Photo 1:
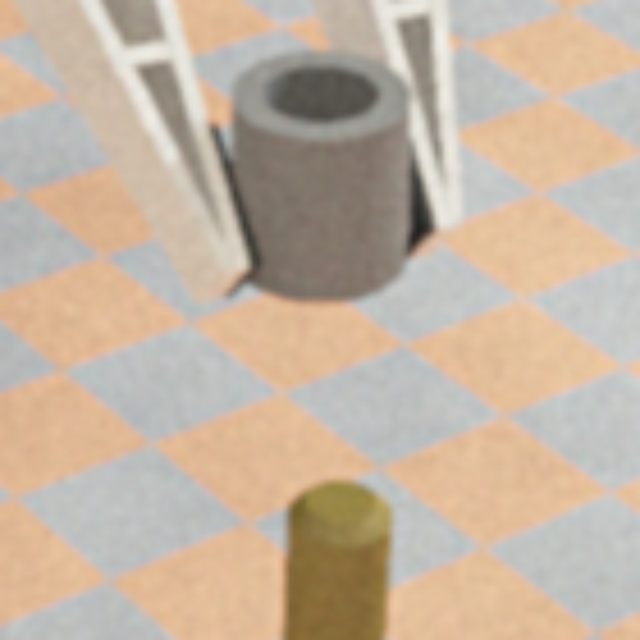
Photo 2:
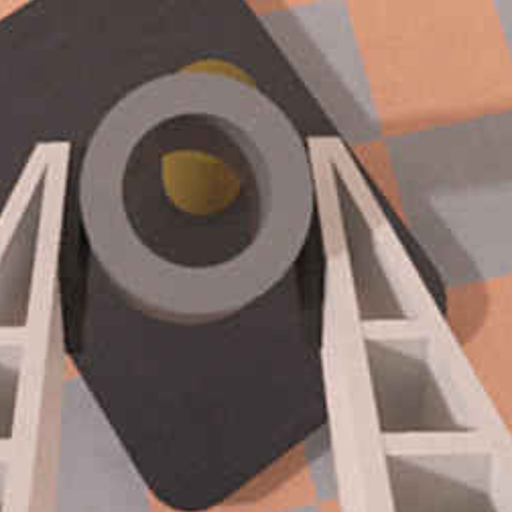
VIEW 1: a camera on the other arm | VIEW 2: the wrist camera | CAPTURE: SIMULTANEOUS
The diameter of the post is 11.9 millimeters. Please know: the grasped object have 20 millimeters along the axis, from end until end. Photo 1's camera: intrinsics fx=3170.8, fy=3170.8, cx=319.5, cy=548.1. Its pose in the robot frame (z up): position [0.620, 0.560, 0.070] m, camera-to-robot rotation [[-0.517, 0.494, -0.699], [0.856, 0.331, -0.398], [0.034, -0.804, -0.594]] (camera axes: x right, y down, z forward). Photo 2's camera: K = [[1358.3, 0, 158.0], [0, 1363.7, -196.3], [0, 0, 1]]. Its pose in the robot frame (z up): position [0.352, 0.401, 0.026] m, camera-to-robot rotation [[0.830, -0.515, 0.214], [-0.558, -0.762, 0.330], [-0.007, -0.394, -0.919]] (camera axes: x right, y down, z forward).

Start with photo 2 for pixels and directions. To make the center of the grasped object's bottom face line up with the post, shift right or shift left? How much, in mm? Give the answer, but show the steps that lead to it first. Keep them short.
Leading end at (187, 217), post at (212, 107)
Gap along the axis ≈ 21.8 mm
Pushed straight on, it lands at (185, 239)
Its miss has a component of 29.0 px left
Scale that way ≈ 8.84 px/mm
Offset = 29.0 / 8.84 = 3.3 mm
So: right, 3.3 mm
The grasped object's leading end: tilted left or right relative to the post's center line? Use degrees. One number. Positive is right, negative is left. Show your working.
Leading end at (187, 217)
20 mm back along its center line: (196, 189)
If it were straight, that would be at (190, 189)
The difference has a component of 5.6 px right
At about 12.09 px/mm, that's 5.6 / 12.09 = 0.5 mm
Its upper end leans asin(0.5 / 20) = 1° that way, so its leading end points left
So: -1
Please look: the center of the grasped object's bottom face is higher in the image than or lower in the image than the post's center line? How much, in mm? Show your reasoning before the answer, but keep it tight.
Leading end at (187, 217), post at (212, 107)
Gap along the axis ≈ 21.8 mm
Pushed straight on, it lands at (185, 239)
Its miss has a component of 132.2 px toward the bottom of the picture
Scale that way ≈ 9.1 px/mm
Offset = 132.2 / 9.1 = 14.5 mm
So: lower, 14.5 mm
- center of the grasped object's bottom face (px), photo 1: (318, 258)
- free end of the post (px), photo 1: (340, 499)
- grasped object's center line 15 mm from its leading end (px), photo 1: (320, 138)
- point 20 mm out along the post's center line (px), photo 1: (348, 345)
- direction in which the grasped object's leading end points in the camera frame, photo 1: [-0.01, 0.80, 0.60]
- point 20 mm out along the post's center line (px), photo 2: (218, 70)
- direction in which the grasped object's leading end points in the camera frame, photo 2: [-0.02, 0.39, 0.92]
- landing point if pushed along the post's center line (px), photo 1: (312, 424)
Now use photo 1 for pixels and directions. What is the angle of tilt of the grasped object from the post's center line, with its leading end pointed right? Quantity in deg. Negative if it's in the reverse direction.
1
